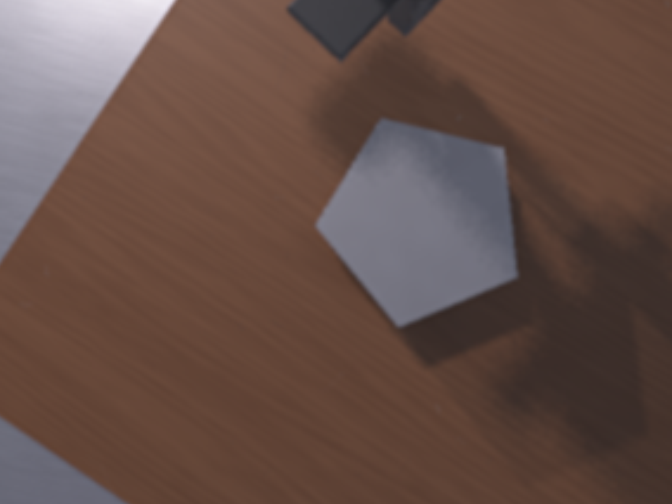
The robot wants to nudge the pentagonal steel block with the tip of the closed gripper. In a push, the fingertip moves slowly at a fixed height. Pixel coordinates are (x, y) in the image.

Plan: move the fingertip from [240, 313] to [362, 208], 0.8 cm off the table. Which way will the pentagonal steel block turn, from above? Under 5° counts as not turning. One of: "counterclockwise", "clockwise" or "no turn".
clockwise
